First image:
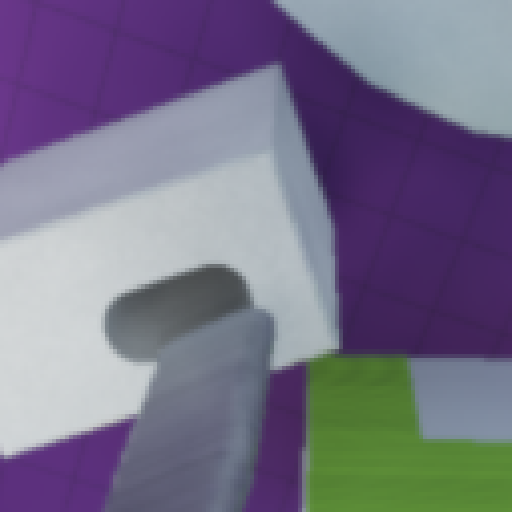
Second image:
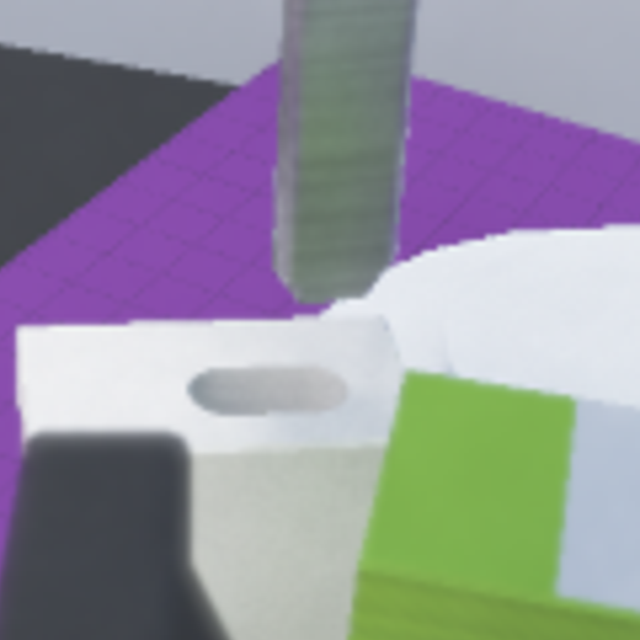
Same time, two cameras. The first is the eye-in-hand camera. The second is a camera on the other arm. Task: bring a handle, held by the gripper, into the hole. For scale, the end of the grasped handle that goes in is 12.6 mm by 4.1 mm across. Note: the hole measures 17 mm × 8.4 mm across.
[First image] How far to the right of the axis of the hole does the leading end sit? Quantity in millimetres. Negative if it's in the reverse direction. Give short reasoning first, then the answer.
Leading end at (220, 331), hole at (177, 314)
Gap along the axis ≈ 11.5 mm
Pushed straight in, it lands at (226, 296)
Its miss has a component of 44.2 px right
Scale that way ≈ 9.24 px/mm
Offset = 44.2 / 9.24 = 4.8 mm
=> 4.8

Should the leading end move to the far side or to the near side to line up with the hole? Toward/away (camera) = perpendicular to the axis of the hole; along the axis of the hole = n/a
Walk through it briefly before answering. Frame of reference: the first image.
The first image: leading end at (220, 331), hole at (177, 314)
The second image: leading end at (331, 294), hole at (268, 389)
Let g be the gap along the axis, d the offset away from the first image's camera, and s the offset to the right in the first image
s ≈ 4.8 mm
In the first image it looks 0.5 mm out along the axis: 0.32 g + 0.95 d - 0.04 s = 0.5
In the second image it looks 10.0 mm out along the axis: 0.81 g - 0.55 d - 0.2 s = 10.0
Solving: g = 11.4 mm, d = -3.1 mm
=> far side

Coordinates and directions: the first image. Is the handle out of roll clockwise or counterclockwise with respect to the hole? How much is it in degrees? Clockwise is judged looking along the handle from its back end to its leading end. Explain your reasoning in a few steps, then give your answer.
Across its leading end, its midline runs from (187, 346) to (254, 316)
Matched to the hole, that would run from (185, 342) to (255, 320)
So it's rolled about 6° counterclockwise
=> counterclockwise, 6°
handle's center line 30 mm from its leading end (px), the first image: (189, 450)
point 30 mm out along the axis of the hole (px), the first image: (151, 421)
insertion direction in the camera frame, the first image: [0.02, -0.50, 0.86]
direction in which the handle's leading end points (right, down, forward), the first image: [0.05, -0.50, 0.87]
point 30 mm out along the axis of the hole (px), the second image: (289, 132)
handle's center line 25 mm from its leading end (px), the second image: (346, 66)
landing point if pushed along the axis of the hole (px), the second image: (322, 386)
